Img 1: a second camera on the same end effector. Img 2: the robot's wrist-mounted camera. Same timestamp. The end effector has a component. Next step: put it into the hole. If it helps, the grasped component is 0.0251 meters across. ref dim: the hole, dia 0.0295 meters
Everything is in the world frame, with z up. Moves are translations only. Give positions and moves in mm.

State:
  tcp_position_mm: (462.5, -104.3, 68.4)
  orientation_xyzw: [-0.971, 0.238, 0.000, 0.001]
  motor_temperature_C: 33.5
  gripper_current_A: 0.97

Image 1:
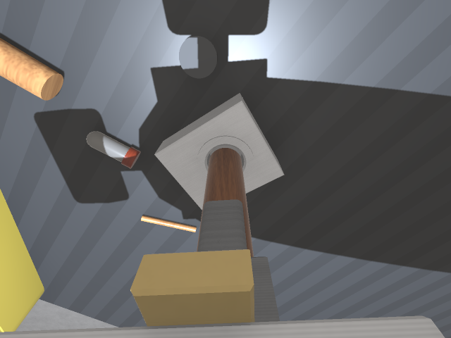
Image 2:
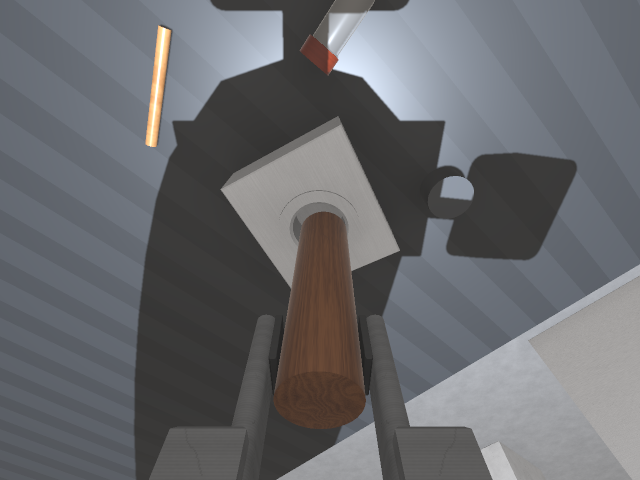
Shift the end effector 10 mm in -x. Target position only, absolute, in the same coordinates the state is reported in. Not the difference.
(452.5, -104.3, 68.4)
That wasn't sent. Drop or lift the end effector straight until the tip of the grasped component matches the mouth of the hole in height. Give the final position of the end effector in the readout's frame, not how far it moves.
(462.5, -104.3, 64.9)
